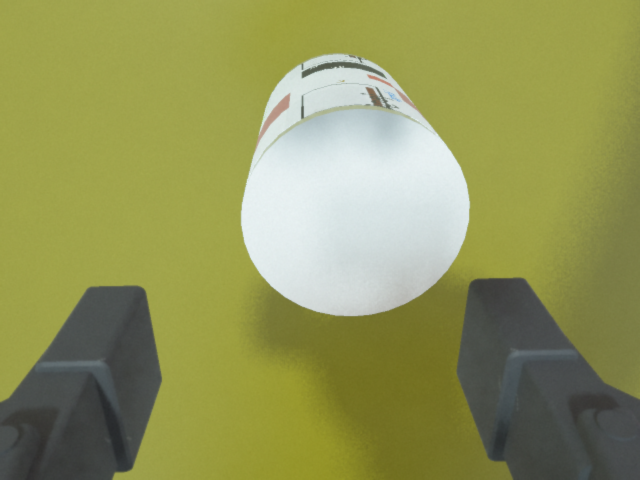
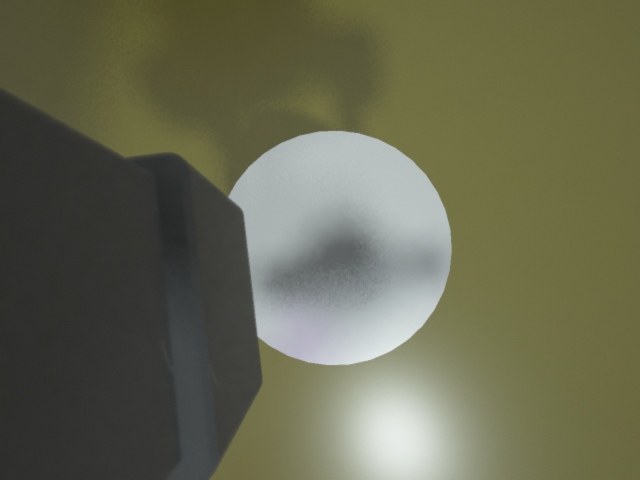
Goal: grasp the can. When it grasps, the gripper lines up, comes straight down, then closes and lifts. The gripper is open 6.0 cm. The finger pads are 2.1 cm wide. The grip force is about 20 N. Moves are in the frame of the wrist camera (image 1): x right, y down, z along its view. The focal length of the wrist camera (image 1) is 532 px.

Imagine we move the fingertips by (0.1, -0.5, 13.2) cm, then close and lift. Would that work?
No

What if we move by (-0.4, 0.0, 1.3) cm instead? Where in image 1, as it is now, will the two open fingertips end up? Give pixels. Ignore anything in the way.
(156, 325) and (429, 319)

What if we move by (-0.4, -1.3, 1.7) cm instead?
(162, 265) and (425, 259)

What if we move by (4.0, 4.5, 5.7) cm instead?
(344, 451) and (541, 445)

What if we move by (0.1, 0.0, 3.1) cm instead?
(196, 312) and (433, 307)
